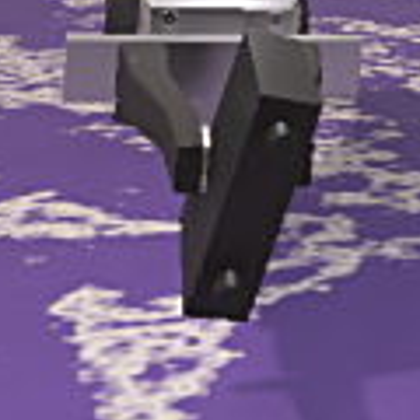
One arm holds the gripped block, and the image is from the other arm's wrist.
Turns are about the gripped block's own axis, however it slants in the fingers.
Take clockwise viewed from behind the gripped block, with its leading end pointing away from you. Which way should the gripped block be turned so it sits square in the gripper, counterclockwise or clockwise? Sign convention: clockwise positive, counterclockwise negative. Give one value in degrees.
+12
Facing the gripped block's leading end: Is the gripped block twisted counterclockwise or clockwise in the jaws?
clockwise
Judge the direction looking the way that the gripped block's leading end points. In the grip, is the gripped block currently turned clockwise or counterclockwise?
counterclockwise
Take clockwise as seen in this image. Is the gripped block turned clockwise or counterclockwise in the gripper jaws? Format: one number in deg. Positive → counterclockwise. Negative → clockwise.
-12
